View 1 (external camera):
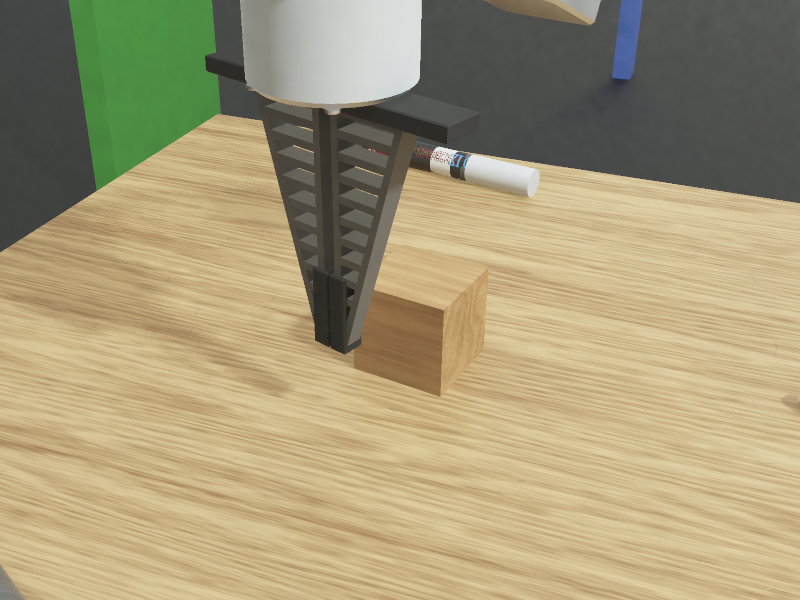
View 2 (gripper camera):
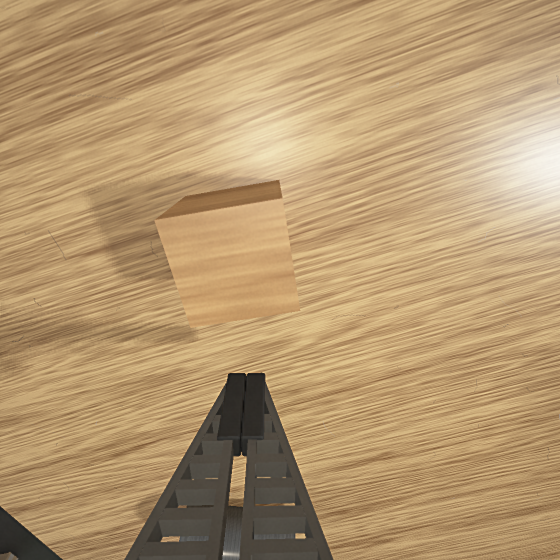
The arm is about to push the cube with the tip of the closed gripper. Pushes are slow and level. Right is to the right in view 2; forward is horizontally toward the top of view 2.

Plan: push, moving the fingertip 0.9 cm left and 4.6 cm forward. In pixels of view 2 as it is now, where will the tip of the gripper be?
(215, 283)

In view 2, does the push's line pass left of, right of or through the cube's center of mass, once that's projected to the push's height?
Left of it

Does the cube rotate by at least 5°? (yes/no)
yes

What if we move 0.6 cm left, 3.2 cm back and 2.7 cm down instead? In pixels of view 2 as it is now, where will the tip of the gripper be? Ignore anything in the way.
(241, 391)

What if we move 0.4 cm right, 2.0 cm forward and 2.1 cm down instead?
(256, 315)
